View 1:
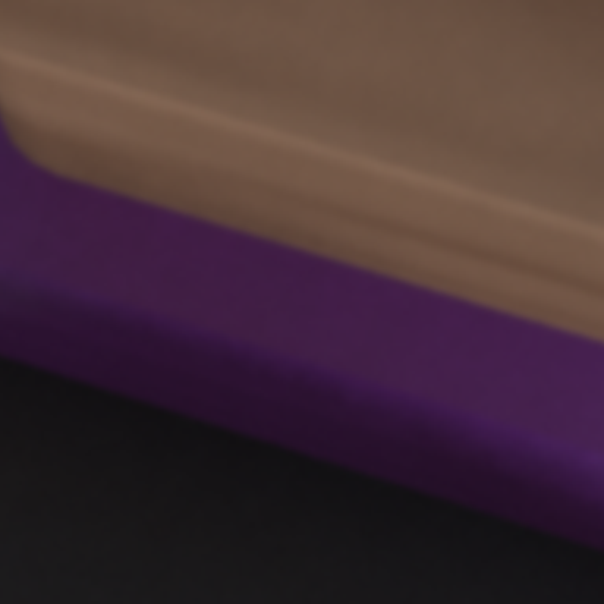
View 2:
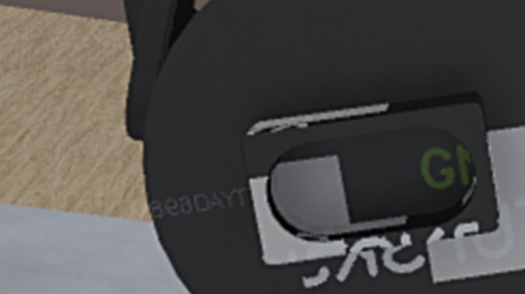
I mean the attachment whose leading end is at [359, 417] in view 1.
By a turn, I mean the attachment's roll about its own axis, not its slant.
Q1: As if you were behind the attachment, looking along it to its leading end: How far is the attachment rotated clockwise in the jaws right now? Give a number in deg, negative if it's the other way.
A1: 19
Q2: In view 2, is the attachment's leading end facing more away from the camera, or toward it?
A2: toward
